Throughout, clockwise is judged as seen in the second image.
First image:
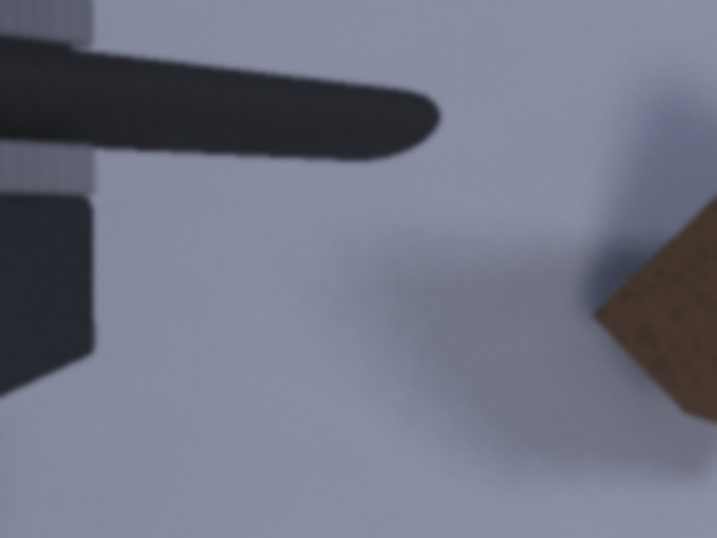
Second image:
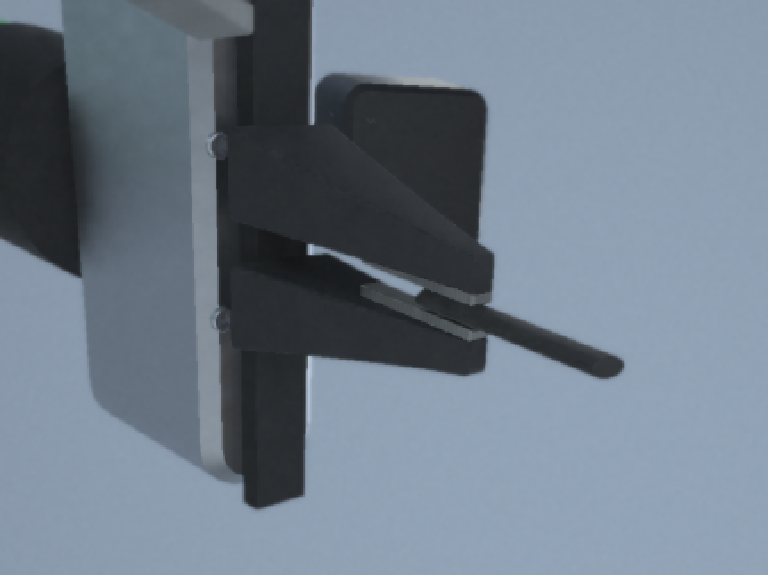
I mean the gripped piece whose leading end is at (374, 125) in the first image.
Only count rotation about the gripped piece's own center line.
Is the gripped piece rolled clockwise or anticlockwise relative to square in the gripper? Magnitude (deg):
Clockwise, 7.7 deg

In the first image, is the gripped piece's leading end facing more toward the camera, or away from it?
Away
